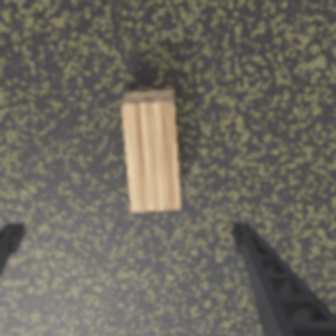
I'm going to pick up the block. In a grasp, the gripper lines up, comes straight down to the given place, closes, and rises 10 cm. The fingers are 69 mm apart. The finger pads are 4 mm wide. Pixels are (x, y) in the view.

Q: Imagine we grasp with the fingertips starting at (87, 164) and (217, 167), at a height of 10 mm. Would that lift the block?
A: Yes
